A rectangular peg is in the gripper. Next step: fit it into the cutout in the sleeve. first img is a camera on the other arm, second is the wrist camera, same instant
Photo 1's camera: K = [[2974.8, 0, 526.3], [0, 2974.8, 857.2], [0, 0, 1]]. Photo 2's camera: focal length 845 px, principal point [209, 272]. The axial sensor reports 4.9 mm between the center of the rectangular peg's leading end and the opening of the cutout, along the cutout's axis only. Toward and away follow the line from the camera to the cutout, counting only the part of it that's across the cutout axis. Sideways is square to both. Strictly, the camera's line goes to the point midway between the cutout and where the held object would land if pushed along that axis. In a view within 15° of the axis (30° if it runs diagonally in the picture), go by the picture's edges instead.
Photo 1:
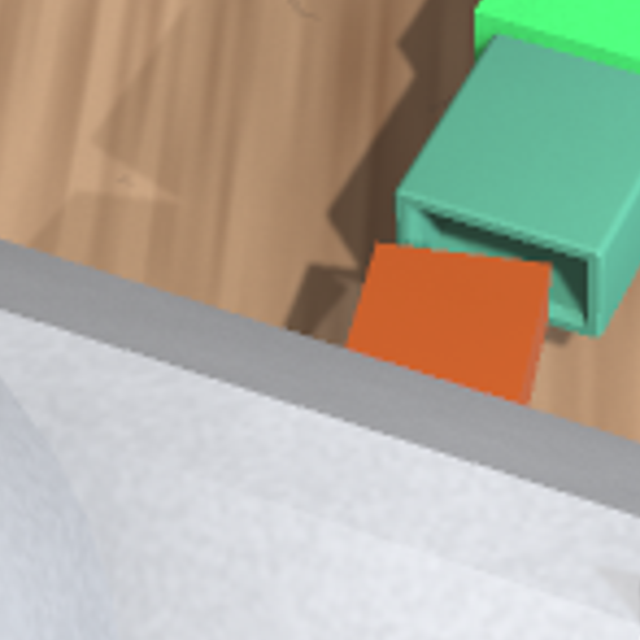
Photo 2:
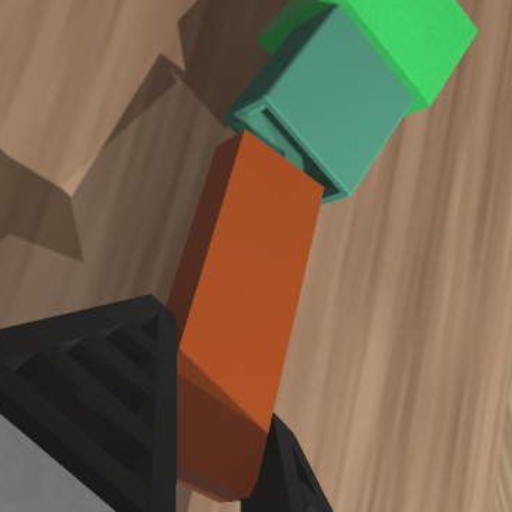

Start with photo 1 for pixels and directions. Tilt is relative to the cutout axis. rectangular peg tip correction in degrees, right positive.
10
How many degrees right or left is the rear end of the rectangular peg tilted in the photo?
10° right.
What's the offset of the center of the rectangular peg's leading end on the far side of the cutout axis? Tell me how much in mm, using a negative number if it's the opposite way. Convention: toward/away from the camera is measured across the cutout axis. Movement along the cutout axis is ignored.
-0.9
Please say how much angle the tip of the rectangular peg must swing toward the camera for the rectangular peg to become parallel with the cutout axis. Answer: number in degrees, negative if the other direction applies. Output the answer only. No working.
14
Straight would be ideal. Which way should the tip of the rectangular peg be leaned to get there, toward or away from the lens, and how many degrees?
Toward the lens, 14°
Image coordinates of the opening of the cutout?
[497, 267]
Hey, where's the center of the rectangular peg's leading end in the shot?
[462, 283]
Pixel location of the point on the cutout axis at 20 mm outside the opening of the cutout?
[414, 406]
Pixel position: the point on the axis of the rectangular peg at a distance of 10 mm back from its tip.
[446, 345]
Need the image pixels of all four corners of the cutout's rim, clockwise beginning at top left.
[416, 215], [578, 264], [577, 318], [418, 269]
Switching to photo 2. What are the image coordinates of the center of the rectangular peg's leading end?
[270, 167]
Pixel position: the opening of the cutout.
[285, 157]
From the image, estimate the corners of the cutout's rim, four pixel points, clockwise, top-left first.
[238, 124], [264, 111], [333, 189], [304, 199]
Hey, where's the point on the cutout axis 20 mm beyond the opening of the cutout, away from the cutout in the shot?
[222, 242]
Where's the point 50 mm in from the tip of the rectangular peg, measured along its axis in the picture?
[189, 463]
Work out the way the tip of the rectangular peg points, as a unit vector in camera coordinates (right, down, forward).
[0.25, -0.84, 0.49]
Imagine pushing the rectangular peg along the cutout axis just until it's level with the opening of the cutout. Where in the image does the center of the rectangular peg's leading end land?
[285, 147]
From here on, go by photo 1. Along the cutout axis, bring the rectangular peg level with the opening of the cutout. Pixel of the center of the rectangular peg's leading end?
[482, 250]
